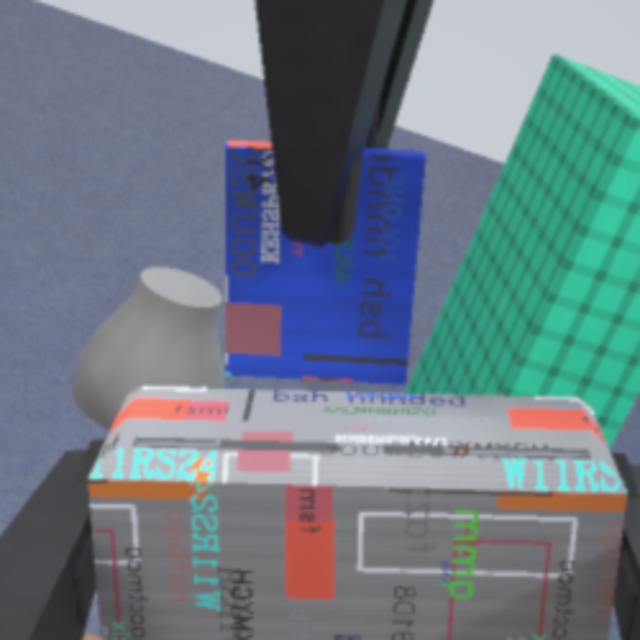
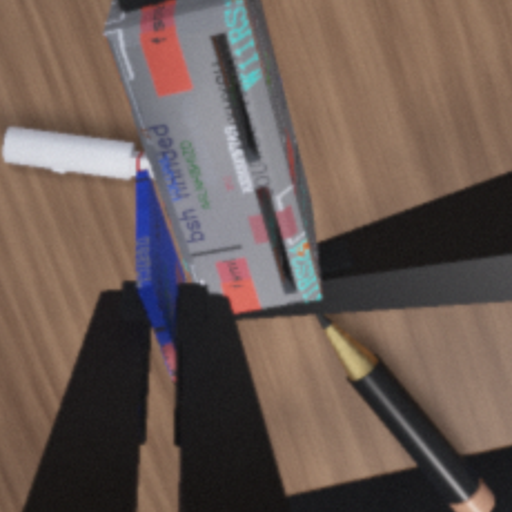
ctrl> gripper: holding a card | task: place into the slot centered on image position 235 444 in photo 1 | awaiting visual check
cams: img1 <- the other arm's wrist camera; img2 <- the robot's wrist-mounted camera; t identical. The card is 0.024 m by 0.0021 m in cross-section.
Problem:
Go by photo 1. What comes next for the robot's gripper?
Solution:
Swing the card's tail end 6° further from the camera, pivoting on its leading end. Shift the card 1.01 cm to the left and 1.79 cm nearer to the camera. Then slide it straight in.
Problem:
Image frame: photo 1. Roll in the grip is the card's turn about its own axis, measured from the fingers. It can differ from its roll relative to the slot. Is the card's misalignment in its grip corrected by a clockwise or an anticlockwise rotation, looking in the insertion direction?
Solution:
Clockwise
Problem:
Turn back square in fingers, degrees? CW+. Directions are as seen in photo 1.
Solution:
+17°
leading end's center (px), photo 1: [316, 377]
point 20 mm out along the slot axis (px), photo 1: [232, 285]
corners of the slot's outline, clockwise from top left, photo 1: [135, 437], [339, 442], [338, 452], [131, 446]
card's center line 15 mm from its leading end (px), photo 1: [320, 275]
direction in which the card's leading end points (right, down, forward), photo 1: [-0.04, 0.88, 0.48]
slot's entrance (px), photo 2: [276, 242]
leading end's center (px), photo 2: [161, 225]
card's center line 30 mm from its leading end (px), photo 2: [166, 338]
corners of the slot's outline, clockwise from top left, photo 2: [253, 188], [268, 185], [298, 292], [284, 294]
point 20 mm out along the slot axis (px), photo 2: [280, 321]
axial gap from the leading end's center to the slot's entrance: 0.06 cm
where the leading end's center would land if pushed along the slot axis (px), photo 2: [161, 223]
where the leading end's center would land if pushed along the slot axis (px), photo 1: [316, 381]
